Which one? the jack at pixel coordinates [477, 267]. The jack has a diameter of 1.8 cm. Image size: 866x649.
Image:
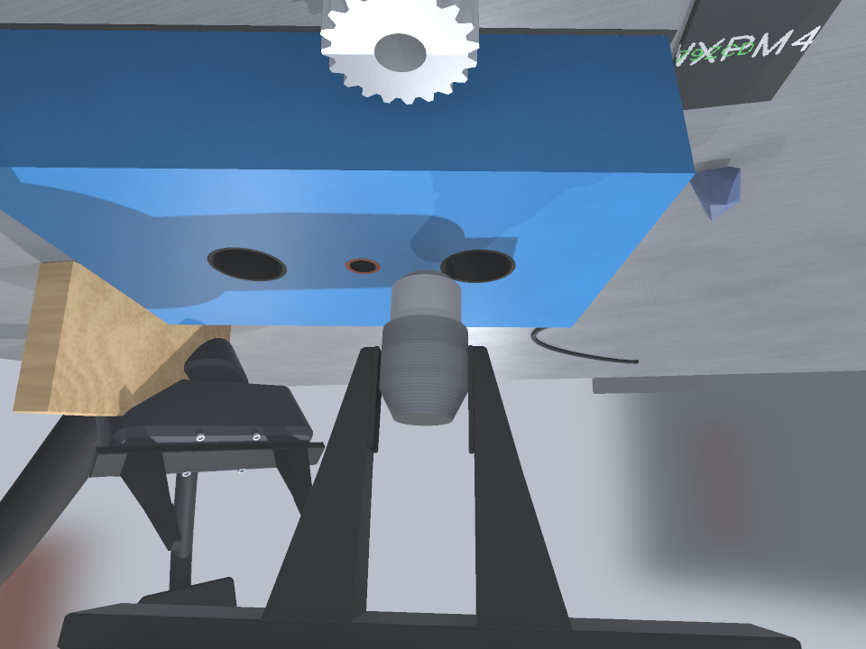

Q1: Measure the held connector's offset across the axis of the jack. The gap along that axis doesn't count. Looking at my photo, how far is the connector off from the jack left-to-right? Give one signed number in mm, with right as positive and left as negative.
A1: -13.3 mm
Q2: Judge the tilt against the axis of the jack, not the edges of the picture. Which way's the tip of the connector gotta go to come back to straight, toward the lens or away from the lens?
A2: Toward
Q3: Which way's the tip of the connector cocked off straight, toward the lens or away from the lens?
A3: Away
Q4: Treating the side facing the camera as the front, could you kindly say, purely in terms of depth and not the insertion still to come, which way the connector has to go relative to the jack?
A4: Toward the back
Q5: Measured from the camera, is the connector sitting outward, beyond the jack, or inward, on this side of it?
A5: Inward
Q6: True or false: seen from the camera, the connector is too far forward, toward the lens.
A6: True
